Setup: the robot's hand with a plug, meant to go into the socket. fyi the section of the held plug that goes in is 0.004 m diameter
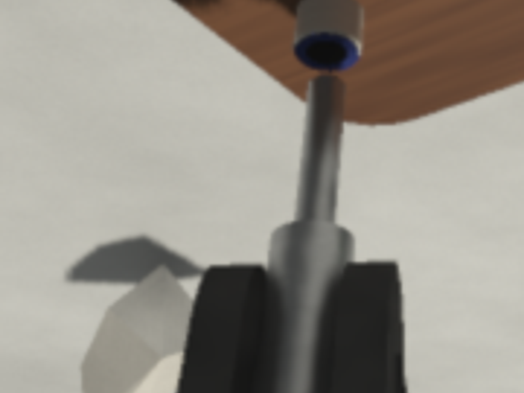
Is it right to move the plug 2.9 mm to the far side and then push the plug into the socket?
No. That move goes the wrong way. Move the plug 2.9 mm to the near side. Then guide it straight in.
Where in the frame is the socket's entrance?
(326, 52)
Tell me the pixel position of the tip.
(327, 81)
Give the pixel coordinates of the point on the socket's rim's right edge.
(348, 54)
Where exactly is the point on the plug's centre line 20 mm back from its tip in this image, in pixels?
(311, 260)
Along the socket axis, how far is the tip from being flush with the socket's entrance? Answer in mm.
1.6 mm
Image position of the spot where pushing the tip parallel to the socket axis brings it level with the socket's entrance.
(329, 68)
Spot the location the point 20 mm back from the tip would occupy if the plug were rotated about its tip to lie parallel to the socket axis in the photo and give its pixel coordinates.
(311, 260)
